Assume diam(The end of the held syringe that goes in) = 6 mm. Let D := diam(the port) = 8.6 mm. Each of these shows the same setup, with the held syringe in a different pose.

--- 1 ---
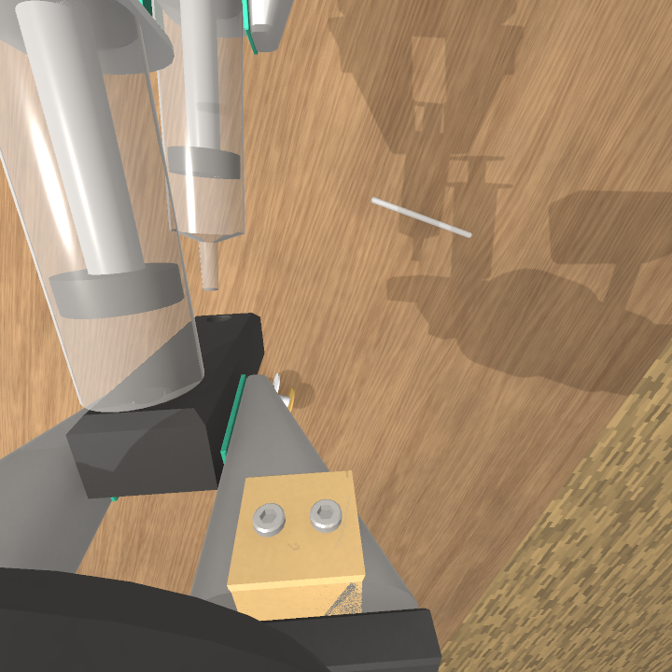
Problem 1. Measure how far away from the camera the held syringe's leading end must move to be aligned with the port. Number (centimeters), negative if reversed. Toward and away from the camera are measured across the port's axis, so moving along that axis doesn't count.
0.4
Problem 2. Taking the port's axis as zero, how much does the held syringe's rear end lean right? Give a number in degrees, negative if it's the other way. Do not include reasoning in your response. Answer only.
7
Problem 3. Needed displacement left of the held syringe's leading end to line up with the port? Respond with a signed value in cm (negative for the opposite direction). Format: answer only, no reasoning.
-0.1
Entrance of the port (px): (218, 318)
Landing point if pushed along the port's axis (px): (215, 321)
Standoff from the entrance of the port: 1.1 cm

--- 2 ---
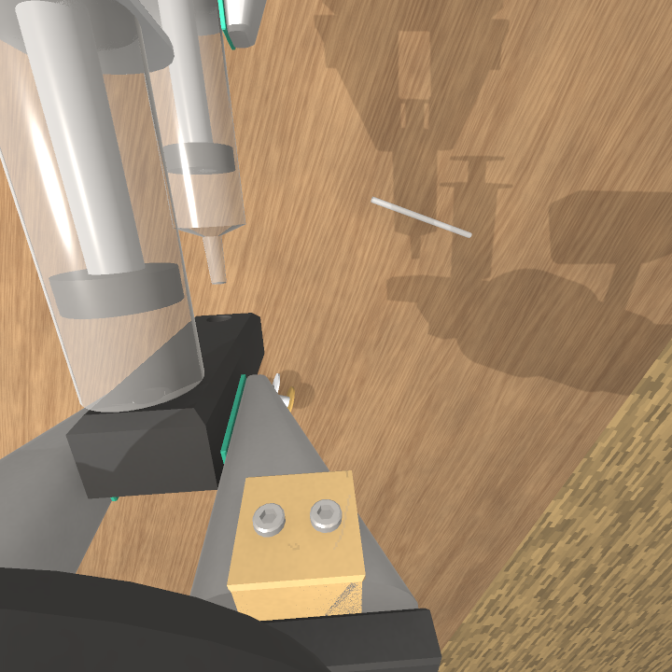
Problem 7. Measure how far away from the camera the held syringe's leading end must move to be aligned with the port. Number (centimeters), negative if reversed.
0.1
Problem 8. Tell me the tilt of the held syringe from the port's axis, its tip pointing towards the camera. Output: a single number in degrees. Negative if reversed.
0
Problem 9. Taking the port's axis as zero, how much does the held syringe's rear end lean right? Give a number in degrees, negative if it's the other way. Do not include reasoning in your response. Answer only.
0
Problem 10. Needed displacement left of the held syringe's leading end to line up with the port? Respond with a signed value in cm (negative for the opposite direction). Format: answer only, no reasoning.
0.2
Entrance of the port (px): (218, 318)
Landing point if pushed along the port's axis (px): (224, 318)
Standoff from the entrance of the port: 1.2 cm

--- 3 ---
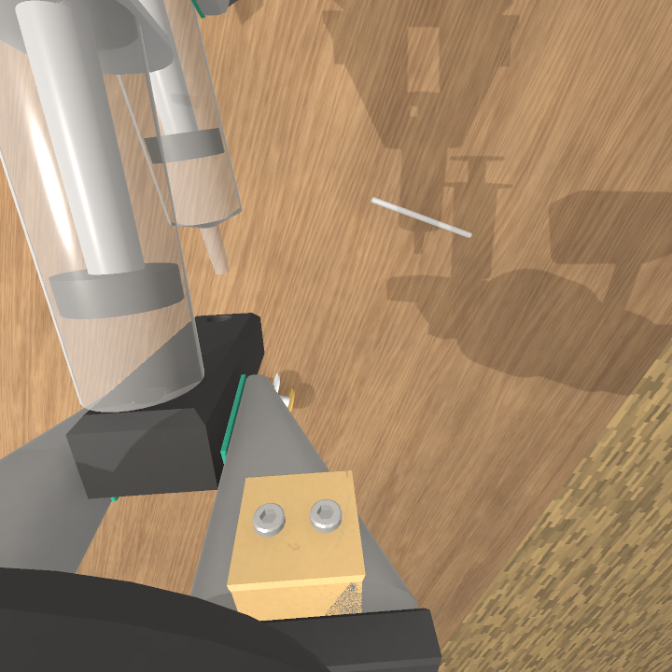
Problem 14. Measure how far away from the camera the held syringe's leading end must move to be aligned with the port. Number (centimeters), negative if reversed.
0.2
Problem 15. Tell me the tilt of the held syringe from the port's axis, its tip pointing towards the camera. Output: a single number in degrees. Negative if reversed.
-11
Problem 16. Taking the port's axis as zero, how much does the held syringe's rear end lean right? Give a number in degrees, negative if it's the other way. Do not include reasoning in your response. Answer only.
-8
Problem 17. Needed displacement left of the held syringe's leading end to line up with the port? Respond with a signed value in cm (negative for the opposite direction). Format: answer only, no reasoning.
0.4
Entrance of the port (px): (218, 318)
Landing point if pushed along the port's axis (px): (229, 318)
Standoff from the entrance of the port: 1.6 cm

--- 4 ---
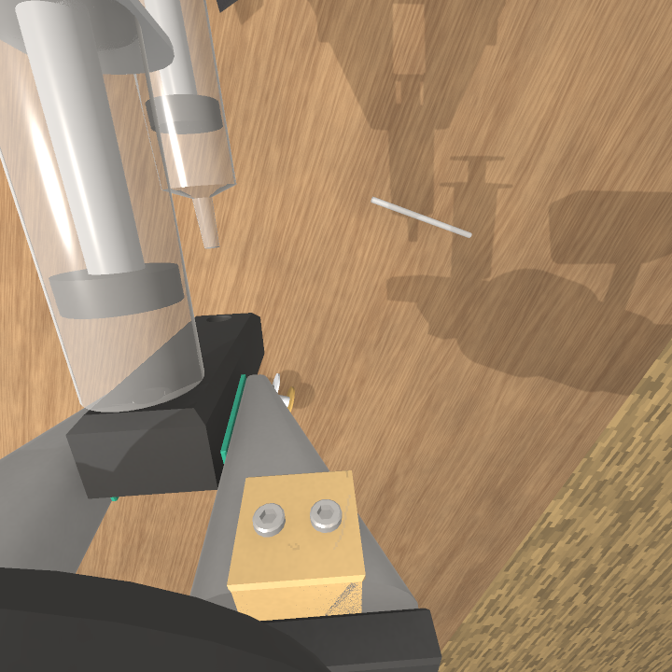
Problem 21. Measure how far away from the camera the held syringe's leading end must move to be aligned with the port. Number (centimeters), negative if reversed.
0.0
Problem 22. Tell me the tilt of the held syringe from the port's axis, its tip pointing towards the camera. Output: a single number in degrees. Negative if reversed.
-2
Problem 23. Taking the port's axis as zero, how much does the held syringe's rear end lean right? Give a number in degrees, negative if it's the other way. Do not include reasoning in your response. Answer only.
-3
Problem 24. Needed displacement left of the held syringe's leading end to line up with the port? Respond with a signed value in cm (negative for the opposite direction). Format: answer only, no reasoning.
0.1
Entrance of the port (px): (218, 318)
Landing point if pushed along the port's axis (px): (223, 317)
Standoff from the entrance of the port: 2.4 cm
